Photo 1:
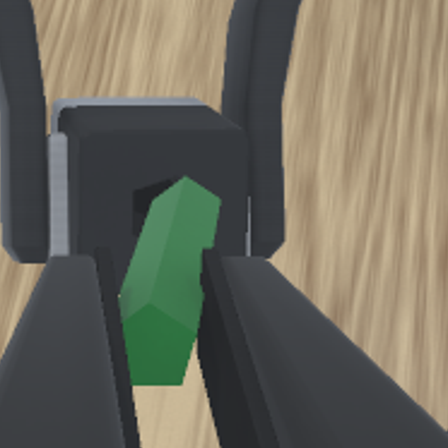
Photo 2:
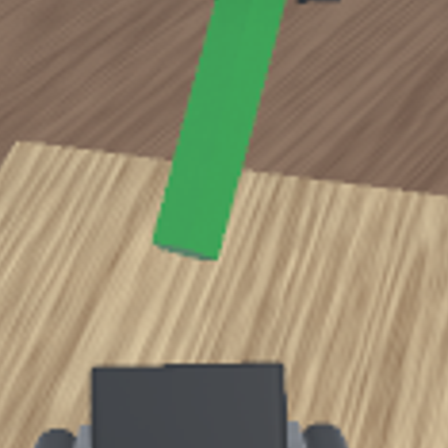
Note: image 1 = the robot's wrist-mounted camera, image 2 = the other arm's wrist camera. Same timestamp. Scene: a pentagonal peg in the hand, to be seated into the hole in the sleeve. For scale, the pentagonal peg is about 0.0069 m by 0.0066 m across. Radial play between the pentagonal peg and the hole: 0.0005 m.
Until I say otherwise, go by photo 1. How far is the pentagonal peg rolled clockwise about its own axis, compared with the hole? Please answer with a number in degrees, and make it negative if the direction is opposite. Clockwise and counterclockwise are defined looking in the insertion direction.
-22.5
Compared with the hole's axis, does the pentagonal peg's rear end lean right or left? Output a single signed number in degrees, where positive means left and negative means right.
16.3
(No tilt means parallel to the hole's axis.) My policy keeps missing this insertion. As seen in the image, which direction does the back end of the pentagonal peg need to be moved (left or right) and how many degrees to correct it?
Right, 16.3 degrees
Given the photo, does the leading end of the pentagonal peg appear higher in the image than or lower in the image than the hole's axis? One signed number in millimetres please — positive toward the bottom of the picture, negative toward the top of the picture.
-3
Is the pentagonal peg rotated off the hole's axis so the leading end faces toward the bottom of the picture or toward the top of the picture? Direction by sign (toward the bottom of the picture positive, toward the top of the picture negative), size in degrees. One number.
-2.1
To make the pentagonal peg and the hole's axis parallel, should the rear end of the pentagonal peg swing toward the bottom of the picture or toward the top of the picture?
Up
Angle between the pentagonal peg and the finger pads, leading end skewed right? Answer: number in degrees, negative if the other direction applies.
10.6
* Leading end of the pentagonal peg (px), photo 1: (187, 210)
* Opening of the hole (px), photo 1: (164, 213)
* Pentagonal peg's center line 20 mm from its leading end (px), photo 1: (172, 268)
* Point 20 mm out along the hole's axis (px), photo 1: (206, 259)
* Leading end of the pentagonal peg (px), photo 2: (183, 252)
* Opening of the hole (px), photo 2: (186, 365)
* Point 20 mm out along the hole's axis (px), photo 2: (181, 171)
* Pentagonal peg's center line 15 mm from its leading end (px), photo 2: (220, 111)
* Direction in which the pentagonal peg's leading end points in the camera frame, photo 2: [-0.26, 0.96, -0.09]
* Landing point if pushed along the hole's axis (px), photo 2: (187, 364)
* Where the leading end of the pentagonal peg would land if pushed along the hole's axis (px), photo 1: (164, 187)
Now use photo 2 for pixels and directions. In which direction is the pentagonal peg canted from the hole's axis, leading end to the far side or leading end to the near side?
Near side
